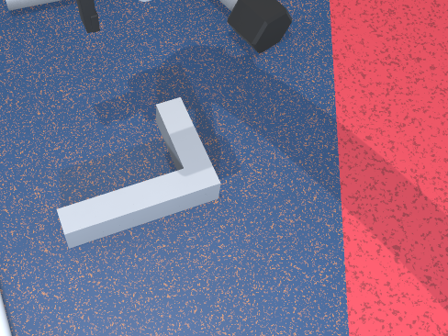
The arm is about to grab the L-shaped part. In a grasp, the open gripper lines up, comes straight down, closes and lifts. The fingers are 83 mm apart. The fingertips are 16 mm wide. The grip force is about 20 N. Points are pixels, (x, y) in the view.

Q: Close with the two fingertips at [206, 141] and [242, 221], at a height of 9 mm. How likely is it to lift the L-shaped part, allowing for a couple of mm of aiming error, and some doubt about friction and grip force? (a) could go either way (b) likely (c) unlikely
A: c
